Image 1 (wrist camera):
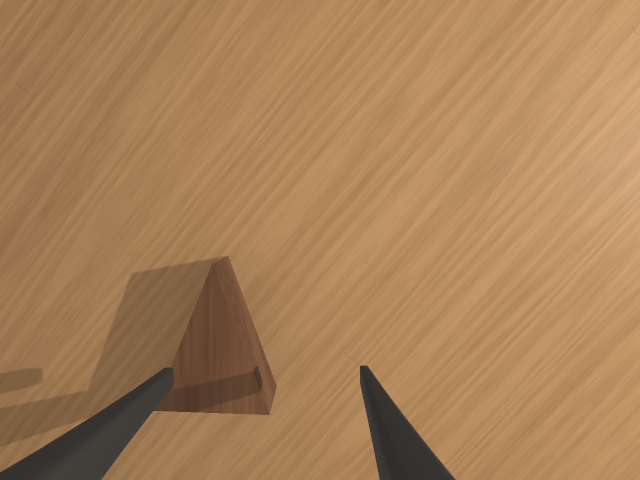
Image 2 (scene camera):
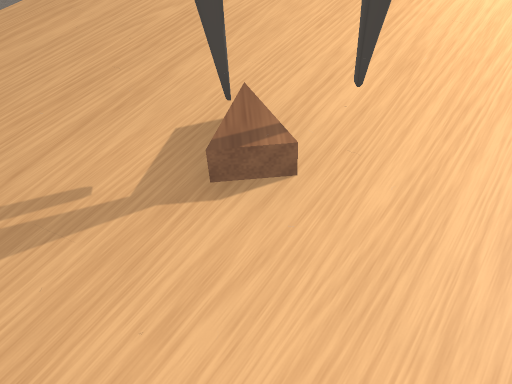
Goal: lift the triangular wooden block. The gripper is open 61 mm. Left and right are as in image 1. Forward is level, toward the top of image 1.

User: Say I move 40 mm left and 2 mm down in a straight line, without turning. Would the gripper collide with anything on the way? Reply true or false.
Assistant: false
